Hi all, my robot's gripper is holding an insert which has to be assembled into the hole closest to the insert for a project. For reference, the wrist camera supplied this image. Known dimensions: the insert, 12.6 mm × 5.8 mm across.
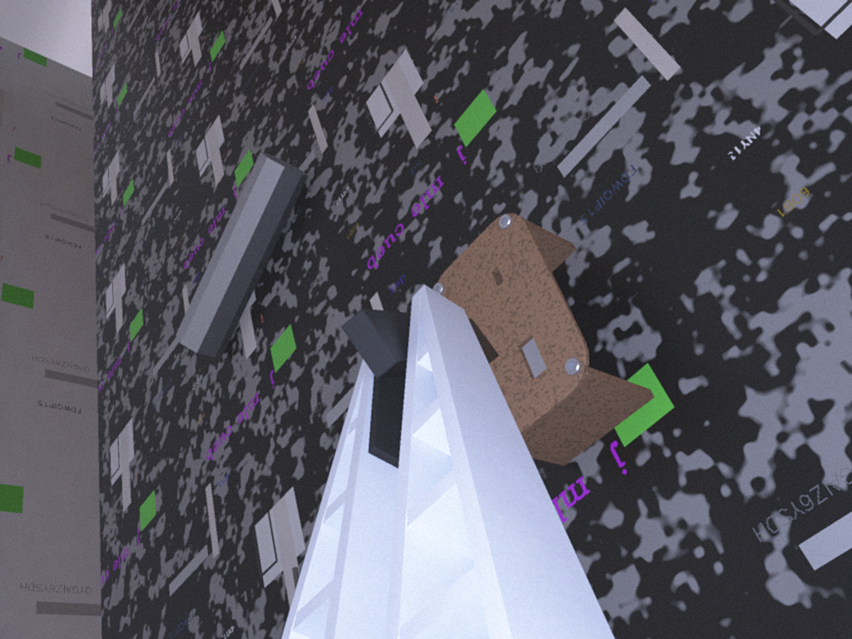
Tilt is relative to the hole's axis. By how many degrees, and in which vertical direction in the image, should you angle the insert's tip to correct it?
5° down
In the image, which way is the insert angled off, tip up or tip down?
Tip up
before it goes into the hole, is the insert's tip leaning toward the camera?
no
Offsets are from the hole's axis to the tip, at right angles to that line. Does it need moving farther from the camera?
Yes.
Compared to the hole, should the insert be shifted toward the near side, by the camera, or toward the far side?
Toward the far side, 2 mm.
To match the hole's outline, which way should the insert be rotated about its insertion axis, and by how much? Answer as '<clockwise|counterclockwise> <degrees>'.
clockwise 3
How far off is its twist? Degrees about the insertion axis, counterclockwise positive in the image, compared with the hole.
+3
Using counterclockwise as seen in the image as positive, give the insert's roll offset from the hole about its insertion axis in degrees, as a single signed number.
3
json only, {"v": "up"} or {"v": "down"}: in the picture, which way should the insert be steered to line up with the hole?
{"v": "up"}
